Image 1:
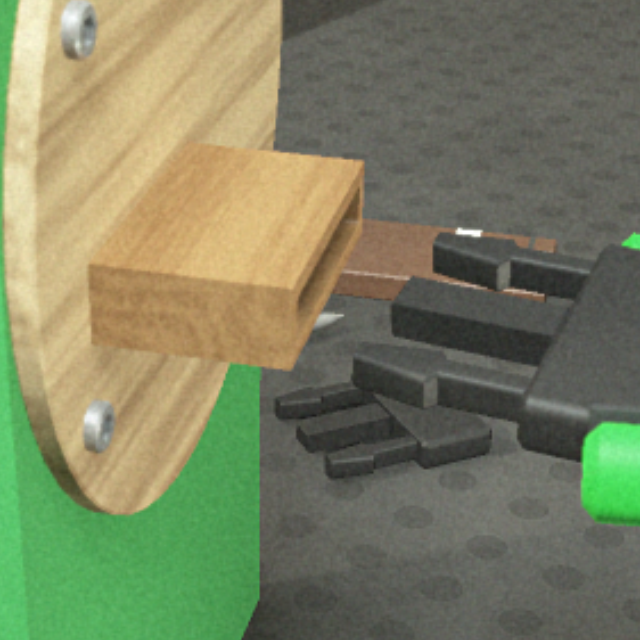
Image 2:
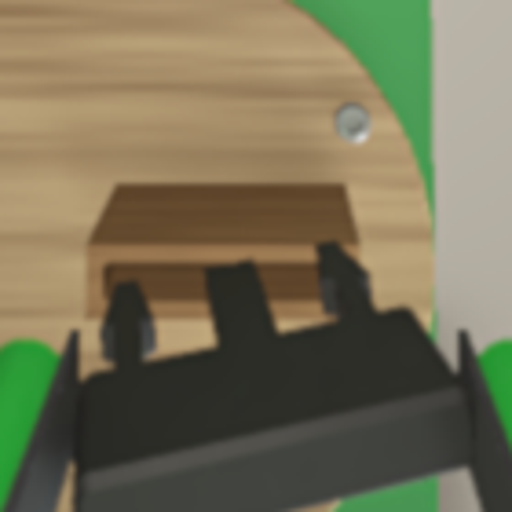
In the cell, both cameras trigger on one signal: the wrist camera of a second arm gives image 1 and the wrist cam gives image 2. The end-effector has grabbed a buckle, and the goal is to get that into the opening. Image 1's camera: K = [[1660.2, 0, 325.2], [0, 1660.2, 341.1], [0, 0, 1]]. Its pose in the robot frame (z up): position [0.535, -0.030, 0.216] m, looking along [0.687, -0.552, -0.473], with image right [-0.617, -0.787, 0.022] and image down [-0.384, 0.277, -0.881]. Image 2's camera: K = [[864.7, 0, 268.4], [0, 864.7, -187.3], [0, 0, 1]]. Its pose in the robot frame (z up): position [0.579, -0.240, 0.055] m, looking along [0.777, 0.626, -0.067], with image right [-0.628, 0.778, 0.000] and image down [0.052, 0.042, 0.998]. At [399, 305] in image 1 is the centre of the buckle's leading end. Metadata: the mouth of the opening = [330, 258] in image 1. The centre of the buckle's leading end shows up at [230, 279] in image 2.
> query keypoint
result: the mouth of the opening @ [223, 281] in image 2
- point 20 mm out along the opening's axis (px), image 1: [476, 275]
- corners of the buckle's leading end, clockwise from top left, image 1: [441, 229], [440, 261], [353, 388], [352, 354]
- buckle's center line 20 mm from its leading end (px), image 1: [542, 334]
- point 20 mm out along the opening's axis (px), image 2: [215, 353]
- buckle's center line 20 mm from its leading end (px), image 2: [251, 355]
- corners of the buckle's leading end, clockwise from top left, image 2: [112, 283], [338, 239], [342, 275], [116, 321]
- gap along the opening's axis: 10.0 mm
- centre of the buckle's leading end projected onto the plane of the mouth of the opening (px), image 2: [232, 249]
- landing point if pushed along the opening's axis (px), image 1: [327, 296]

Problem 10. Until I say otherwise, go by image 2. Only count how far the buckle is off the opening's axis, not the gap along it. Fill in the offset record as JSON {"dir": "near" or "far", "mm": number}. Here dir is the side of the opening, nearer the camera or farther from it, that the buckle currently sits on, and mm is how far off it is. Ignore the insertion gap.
{"dir": "near", "mm": 5.1}

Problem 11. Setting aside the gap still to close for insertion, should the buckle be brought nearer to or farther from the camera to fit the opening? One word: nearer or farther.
farther

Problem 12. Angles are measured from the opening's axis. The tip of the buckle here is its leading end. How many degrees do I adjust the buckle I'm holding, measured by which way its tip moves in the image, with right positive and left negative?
10°

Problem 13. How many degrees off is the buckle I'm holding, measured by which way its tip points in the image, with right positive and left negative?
-10°

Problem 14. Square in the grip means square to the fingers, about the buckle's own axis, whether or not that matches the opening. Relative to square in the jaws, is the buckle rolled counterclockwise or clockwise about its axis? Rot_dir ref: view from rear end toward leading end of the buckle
counterclockwise

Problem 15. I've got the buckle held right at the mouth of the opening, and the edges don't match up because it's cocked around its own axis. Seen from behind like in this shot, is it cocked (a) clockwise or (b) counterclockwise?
b

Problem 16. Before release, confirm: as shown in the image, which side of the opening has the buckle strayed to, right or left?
Right
